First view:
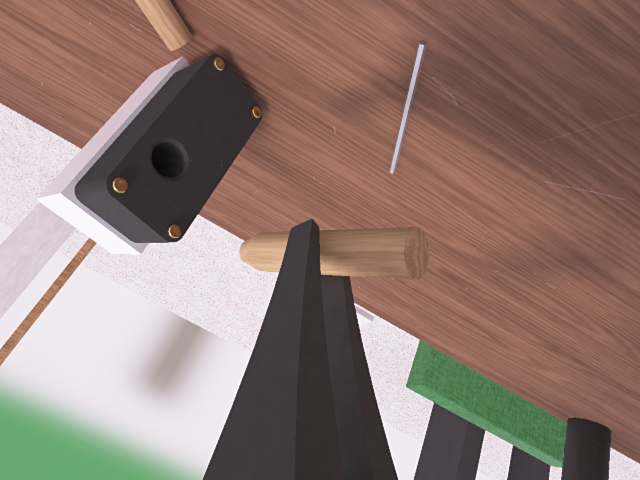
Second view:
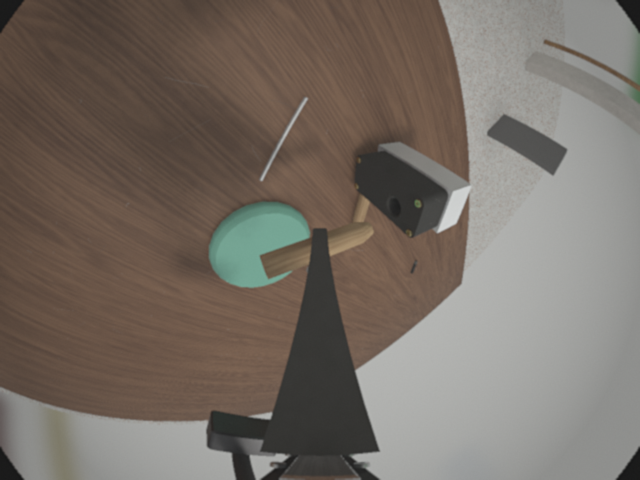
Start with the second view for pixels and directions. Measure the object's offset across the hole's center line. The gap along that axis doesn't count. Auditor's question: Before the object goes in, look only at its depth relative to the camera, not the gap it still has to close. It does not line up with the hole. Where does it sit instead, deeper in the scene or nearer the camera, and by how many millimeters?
Nearer the camera, 40.9 mm
